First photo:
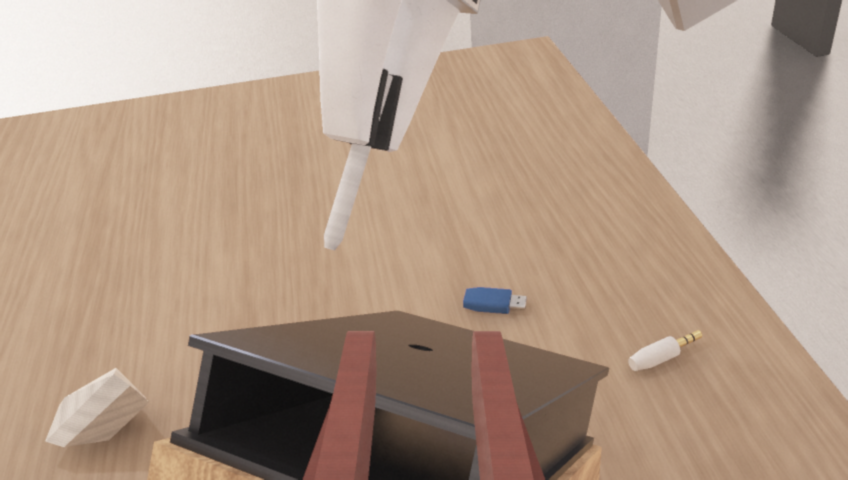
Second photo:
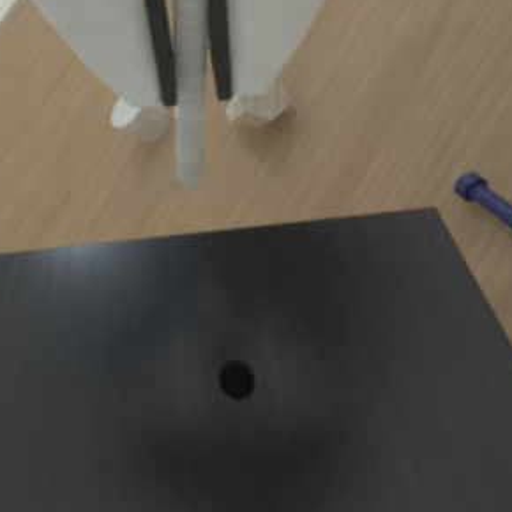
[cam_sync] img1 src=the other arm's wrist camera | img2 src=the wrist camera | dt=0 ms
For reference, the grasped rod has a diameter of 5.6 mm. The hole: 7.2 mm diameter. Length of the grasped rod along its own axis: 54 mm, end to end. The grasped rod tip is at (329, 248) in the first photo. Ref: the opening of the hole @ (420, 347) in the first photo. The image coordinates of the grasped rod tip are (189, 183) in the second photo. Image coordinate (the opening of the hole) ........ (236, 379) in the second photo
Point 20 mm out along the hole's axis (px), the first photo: (434, 278)
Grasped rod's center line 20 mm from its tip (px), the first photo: (349, 183)
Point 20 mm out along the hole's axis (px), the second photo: (233, 338)
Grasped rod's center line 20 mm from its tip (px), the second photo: (189, 125)
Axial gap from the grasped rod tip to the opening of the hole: 21.6 mm
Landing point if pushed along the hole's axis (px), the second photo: (197, 235)
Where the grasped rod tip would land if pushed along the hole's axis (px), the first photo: (315, 320)
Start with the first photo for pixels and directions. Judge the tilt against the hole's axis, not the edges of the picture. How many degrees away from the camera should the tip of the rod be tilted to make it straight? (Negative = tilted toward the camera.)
3°
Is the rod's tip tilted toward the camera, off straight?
Yes.
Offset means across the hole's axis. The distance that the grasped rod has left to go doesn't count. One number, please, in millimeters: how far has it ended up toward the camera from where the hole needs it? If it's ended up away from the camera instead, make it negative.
-10.4 mm
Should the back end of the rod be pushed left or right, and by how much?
Left, 6°
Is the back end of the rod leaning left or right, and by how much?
Right, 6°
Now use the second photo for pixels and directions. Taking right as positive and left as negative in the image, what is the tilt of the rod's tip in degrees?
-5°
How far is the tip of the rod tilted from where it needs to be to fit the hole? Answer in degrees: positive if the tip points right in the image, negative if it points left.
-5°
